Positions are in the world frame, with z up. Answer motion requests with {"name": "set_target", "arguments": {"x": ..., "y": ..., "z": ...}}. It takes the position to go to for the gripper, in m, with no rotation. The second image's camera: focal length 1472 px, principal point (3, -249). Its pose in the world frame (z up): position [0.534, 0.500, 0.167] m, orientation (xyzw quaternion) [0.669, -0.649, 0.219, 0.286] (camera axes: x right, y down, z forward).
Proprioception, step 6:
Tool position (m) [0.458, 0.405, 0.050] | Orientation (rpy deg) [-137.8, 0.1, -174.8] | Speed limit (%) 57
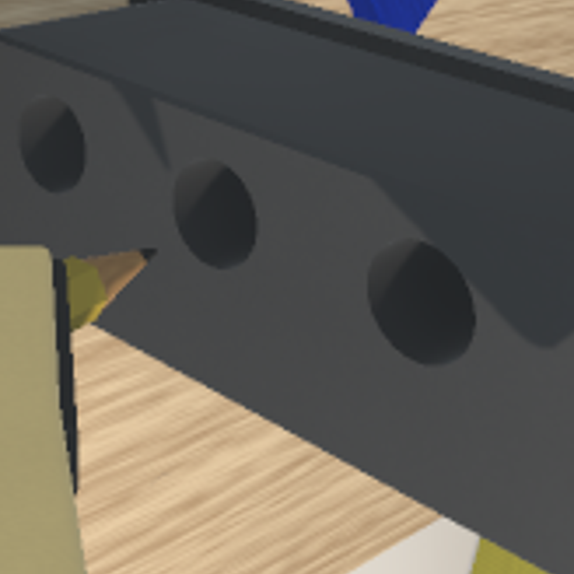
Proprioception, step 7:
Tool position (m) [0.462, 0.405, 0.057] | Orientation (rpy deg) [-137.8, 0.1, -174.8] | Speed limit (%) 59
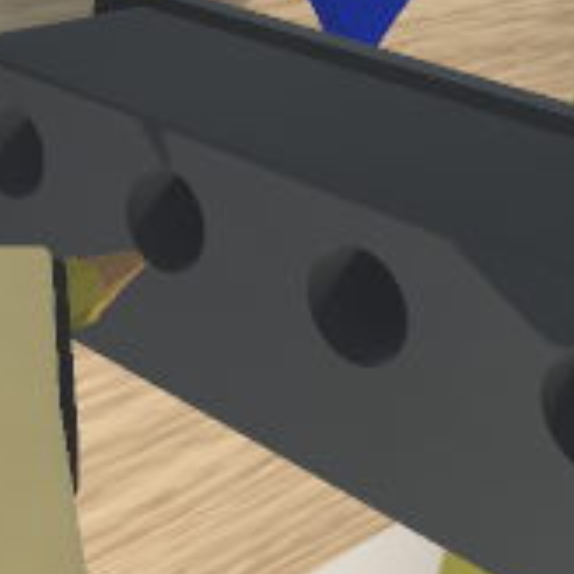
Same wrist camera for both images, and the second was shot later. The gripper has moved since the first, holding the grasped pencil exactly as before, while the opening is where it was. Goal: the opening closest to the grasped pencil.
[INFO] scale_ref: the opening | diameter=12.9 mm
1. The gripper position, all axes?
[0.462, 0.405, 0.057]
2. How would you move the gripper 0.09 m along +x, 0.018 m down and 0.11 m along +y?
{"name": "set_target", "arguments": {"x": 0.552, "y": 0.515, "z": 0.039}}
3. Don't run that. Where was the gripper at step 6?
[0.458, 0.405, 0.050]
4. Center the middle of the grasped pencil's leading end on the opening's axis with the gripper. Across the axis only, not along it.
{"name": "set_target", "arguments": {"x": 0.462, "y": 0.405, "z": 0.052}}
